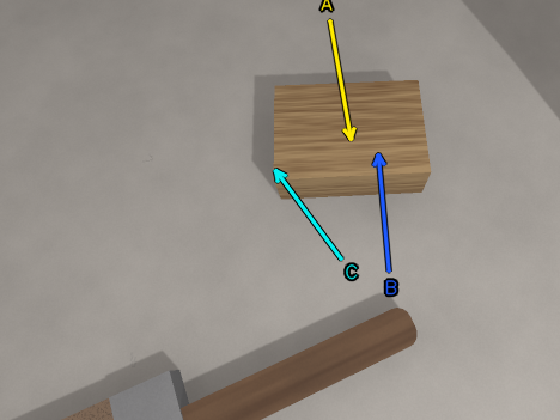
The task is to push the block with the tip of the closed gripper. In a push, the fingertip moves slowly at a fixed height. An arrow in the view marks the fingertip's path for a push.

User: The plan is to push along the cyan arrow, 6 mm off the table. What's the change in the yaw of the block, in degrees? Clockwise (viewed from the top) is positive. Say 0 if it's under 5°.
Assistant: 19

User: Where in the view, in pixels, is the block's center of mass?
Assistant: (349, 139)

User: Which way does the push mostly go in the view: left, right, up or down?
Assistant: up
